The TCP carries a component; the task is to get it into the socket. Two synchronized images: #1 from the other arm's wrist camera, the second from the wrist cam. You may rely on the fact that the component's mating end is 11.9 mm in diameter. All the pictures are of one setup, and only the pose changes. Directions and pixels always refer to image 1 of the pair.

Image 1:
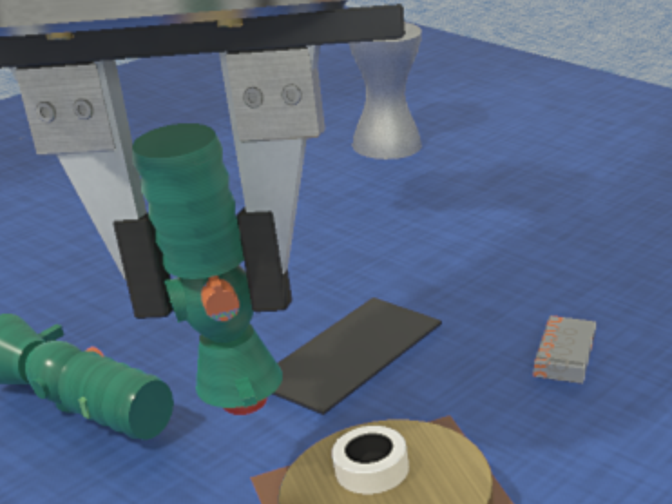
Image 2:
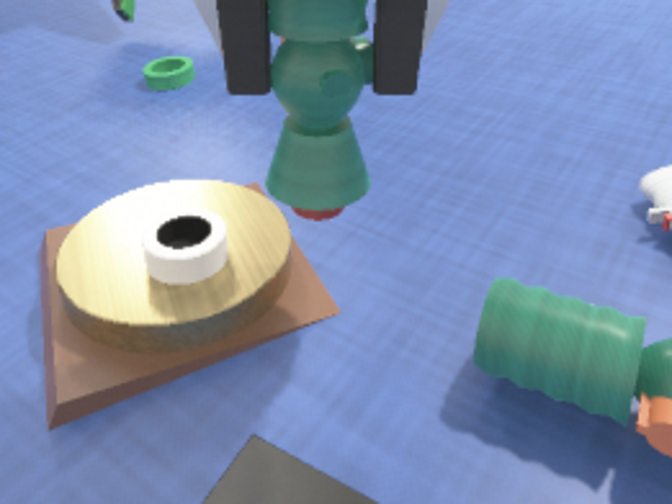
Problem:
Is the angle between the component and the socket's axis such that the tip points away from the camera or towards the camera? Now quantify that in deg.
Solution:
0°

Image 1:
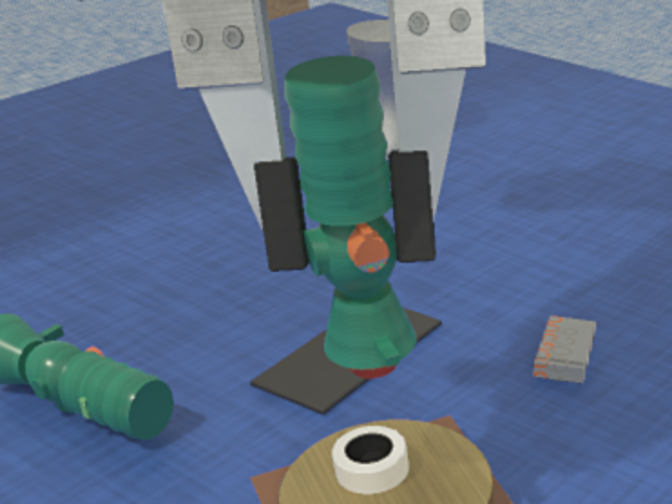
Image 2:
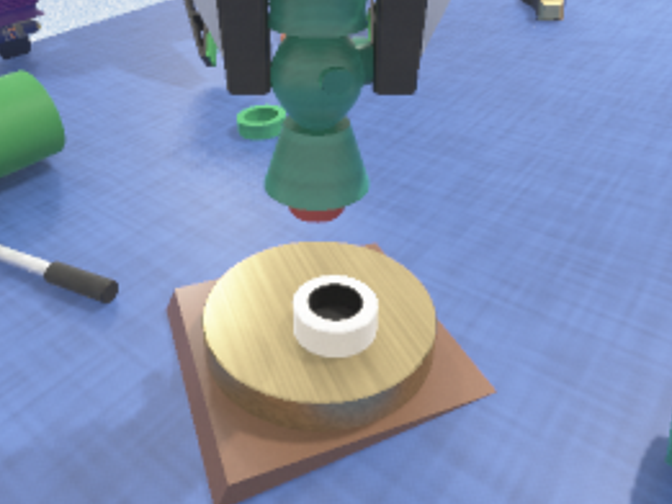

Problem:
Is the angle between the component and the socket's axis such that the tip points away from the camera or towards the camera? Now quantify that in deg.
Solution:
0°
